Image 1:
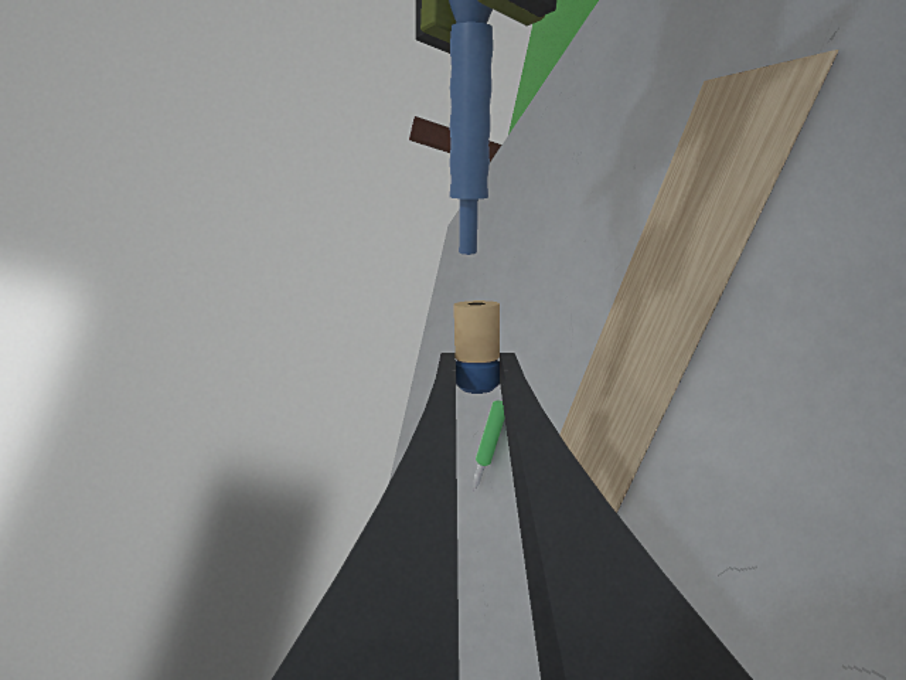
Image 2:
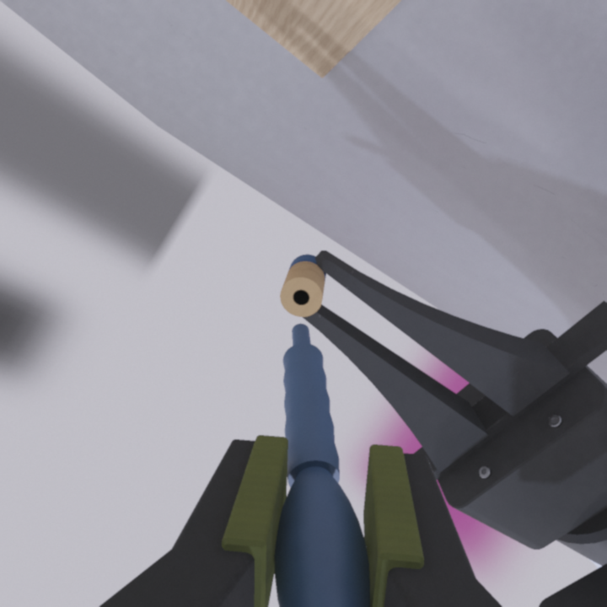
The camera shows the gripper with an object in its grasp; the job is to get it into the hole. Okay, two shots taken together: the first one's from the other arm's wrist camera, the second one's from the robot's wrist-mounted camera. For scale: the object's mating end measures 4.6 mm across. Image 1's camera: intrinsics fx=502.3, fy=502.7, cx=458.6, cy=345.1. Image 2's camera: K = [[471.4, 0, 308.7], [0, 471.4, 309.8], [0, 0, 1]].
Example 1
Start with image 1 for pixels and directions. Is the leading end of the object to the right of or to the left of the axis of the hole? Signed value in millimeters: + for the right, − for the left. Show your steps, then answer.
Tip at (467, 252), hole at (476, 303)
Gap along the axis ≈ 13.8 mm
Pushed straight in, it lands at (468, 305)
Its miss has a component of 7.6 px to the left
Scale that way ≈ 3.75 px/mm
Offset = 7.6 / 3.75 = 2.0 mm
Answer: -2.0
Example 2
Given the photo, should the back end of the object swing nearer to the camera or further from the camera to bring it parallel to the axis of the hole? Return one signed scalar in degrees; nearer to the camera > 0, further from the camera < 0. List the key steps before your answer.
If it were straight, the object would be seen about 87° from end-on
It's seen about 78° from end-on
Its back end leans 87 - 78 = 9° nearer to the camera, so its tip points further from the camera
Answer: -9
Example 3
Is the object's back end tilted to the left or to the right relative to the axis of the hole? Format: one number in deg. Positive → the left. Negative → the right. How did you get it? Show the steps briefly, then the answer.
Tip at (467, 252)
50 mm back along its center line: (471, 26)
If it were straight, that would be at (463, 36)
The difference has a component of 8.3 px to the right
At about 4.4 px/mm, that's 8.3 / 4.4 = 1.9 mm
Its back end leans asin(1.9 / 50) = 2° that way, so its tip points to the left
Answer: -2
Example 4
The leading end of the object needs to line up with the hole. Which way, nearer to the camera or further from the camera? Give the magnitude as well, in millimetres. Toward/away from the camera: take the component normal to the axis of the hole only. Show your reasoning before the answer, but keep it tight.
Image 1: tip at (467, 252), hole at (476, 303)
Image 2: tip at (300, 330), hole at (301, 297)
Let g be the gap along the axis, d the offset away from image 1's camera, and s the offset to the right in image 1
s ≈ -2.0 mm
In image 1 it looks 13.1 mm out along the axis: 0.99 g + 0.15 d = 13.1
In image 2 it looks 2.0 mm across the axis (right is positive): -0.87 d + 0.49 s = 2.0
Solving: g = 13.8 mm, d = -3.4 mm
Answer: further, 3.4 mm
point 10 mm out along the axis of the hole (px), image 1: (475, 266)
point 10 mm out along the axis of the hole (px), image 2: (297, 311)
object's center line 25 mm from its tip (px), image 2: (305, 389)
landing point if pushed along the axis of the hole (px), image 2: (305, 309)
